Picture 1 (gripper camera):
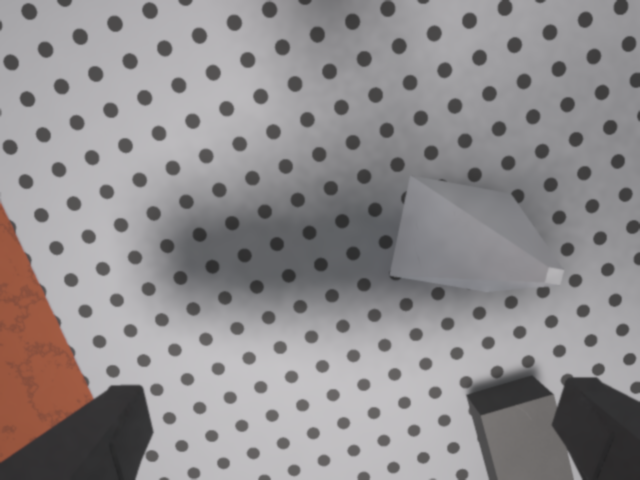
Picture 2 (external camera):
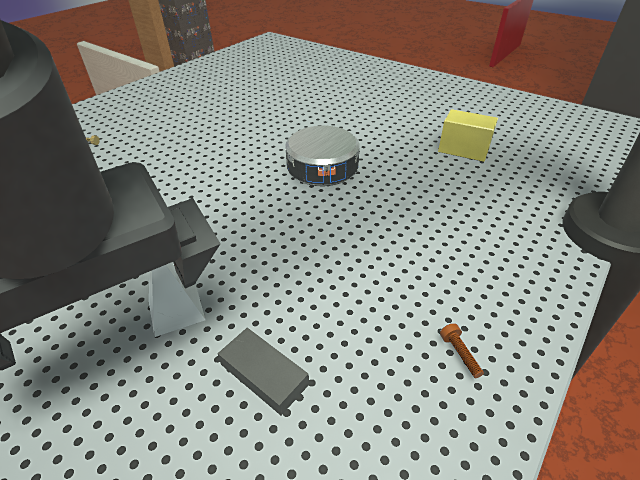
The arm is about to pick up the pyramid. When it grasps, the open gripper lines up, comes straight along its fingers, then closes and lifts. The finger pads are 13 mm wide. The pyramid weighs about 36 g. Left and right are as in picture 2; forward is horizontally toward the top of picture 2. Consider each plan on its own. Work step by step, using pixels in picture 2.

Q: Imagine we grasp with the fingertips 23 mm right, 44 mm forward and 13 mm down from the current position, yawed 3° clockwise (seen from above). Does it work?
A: Open fingertips: (91, 304) and (228, 250)
Their height above the table: 50 mm
Way in: clear.
The fingers overlap it by 7 mm from their tips.
Width at the pads: 12 mm
Once gripped, the pads press on it about 15° from head-on.
Weight: about 36 g
Center of mass: (170, 295)
The pads can hold that.
Answer: Yes.

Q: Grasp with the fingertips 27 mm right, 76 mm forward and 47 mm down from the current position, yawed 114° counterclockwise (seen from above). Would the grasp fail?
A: Open fingertips: (149, 252) and (235, 299)
Their height above the table: 16 mm
Way in: clear.
The fingers overlap it by 2 mm from their tips.
They meet a corner or a slope.
That's too steep for friction to hold.
Answer: Yes.

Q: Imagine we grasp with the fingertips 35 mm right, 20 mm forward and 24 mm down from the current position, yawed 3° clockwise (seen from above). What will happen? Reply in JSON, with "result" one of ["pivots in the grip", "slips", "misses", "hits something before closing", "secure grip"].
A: Open fingertips: (100, 343) and (242, 283)
Their height above the table: 39 mm
Way in: clear.
Between the pads: nothing. They close 23 mm to the side of it.
Answer: {"result": "misses"}

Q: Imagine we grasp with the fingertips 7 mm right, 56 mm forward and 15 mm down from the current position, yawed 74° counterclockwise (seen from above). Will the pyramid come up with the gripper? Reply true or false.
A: Open fingertips: (147, 225) and (150, 317)
Their height above the table: 47 mm
Way in: clear.
The fingers overlap it by 23 mm from their tips.
Width at the pads: 14 mm
Once gripped, the pads press on it about 15° from head-on.
Weight: about 36 g
Center of mass: (170, 295)
The pads can hold that.
Answer: true

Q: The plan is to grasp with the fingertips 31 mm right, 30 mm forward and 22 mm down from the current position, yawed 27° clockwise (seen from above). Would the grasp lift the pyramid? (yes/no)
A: Open fingertips: (102, 305) and (244, 292)
Their height above the table: 40 mm
Way in: clear.
Between the pads: nothing. They close 7 mm to the side of it.
Answer: no
